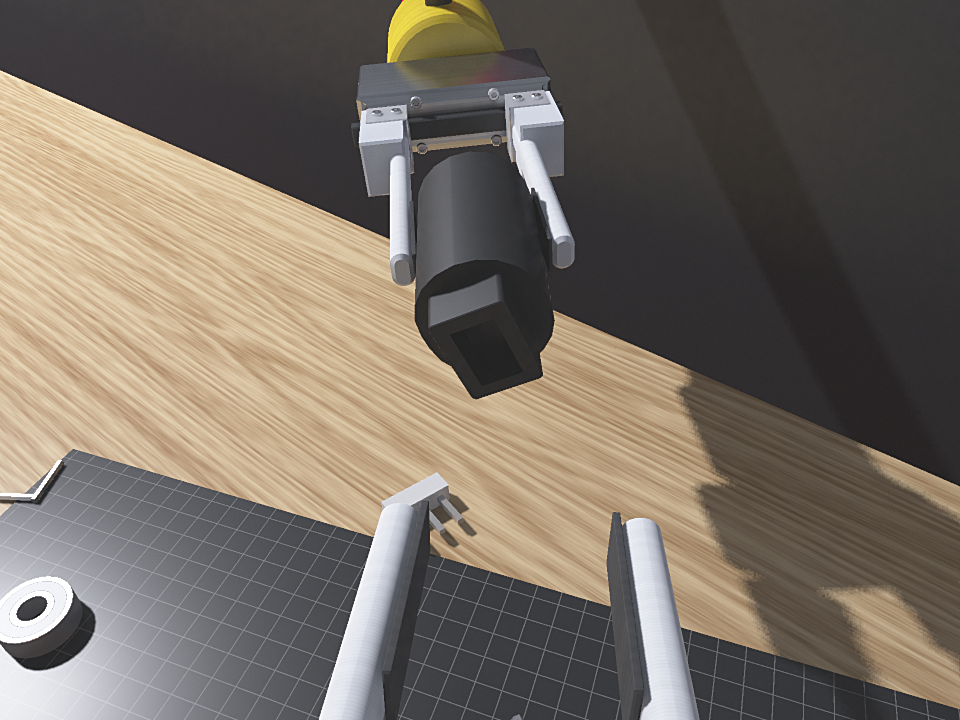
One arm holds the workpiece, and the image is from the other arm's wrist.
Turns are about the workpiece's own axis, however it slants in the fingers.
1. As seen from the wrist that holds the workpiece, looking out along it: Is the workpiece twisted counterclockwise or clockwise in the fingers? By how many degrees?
20° clockwise
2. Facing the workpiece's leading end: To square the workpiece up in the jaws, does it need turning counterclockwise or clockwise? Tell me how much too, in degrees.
20° clockwise
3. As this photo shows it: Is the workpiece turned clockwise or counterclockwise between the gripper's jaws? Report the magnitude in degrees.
20° counterclockwise
